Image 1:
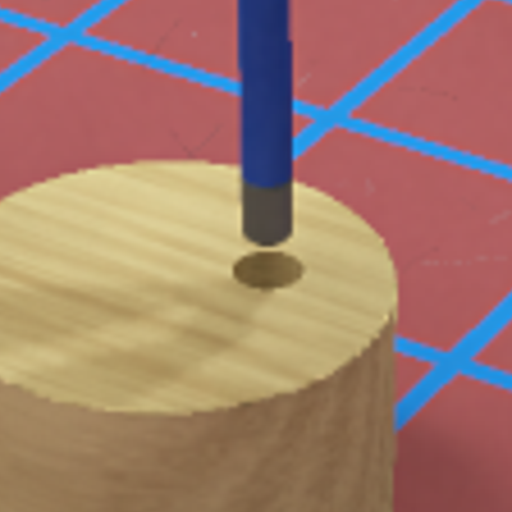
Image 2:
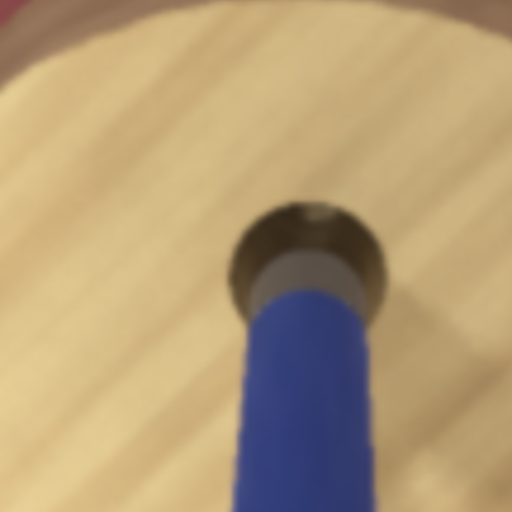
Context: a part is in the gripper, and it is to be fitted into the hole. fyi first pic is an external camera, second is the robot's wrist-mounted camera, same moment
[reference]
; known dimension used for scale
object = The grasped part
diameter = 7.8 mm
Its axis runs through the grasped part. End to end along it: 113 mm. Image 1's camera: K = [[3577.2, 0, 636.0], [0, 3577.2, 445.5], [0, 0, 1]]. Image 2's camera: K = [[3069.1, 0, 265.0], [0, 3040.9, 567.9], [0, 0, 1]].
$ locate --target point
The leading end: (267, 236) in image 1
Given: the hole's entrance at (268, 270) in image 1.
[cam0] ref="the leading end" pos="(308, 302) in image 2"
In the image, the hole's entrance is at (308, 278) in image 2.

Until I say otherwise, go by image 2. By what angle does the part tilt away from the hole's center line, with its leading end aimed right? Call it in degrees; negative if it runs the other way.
0
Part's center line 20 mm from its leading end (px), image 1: (265, 123)
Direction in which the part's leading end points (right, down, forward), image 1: [-0.05, 0.81, 0.58]
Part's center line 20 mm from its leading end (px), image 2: (306, 389)
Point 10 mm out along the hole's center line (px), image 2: (307, 317)
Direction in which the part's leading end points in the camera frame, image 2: [0.02, -0.35, 0.94]
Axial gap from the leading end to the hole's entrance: 0.0060 m
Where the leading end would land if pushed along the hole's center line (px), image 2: (308, 279)
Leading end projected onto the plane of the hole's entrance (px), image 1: (267, 270)
